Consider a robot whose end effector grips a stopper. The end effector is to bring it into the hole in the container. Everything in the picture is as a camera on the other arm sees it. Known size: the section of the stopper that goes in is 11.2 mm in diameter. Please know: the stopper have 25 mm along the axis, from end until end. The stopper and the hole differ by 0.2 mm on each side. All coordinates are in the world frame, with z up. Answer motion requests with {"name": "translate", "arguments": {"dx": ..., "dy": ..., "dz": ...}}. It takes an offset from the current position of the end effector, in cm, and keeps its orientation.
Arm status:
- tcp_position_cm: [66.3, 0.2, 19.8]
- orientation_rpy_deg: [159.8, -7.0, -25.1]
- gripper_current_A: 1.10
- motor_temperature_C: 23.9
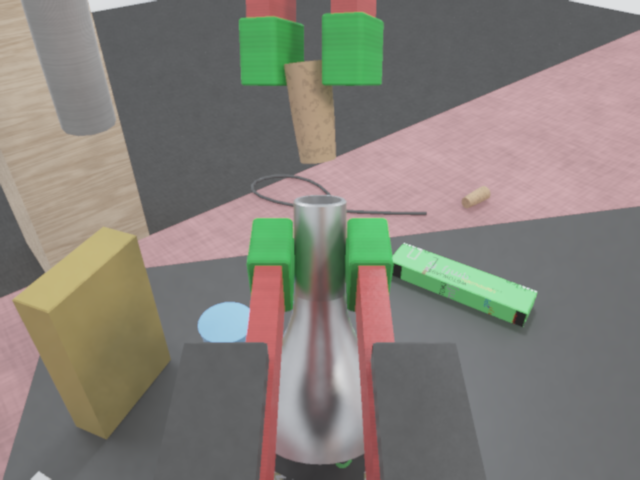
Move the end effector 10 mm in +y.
{"name": "translate", "arguments": {"dx": 0.0, "dy": 1.0, "dz": 0.0}}
